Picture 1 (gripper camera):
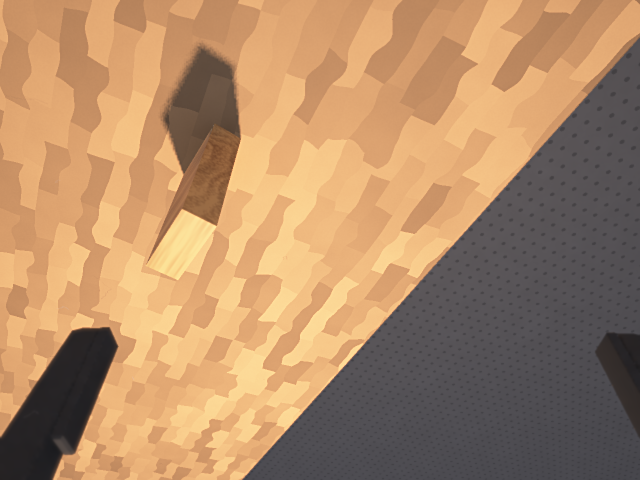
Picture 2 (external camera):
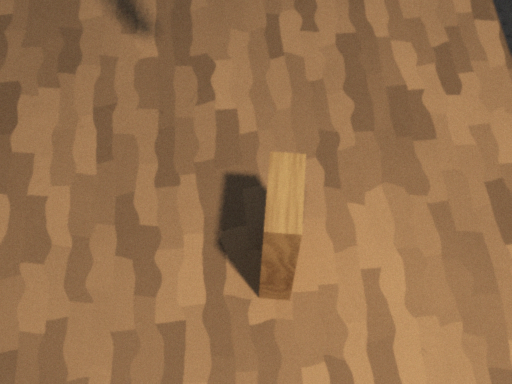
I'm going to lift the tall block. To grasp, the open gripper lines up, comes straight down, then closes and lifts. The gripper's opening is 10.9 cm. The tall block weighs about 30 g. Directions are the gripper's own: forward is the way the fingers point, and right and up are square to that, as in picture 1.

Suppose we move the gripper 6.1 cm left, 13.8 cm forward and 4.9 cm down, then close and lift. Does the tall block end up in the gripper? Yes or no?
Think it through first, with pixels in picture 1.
Open fingertips: (112, 177) and (324, 179)
Their height above the table: 2.9 cm
Way in: clear.
The fingers overlap it by 4.7 cm from their tips.
Width at the pads: 2.3 cm
Once gripped, the pads press on it head-on.
Weight: about 30 g
Center of mass: (197, 196), 0.6 cm horizontally from the middle of where it's gripped
The pads can hold that.
Answer: Yes

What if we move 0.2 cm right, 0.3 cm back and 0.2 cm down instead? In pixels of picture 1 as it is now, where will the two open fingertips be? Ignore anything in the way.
(121, 353) and (612, 358)

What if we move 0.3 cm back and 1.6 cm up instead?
(87, 297) and (638, 302)
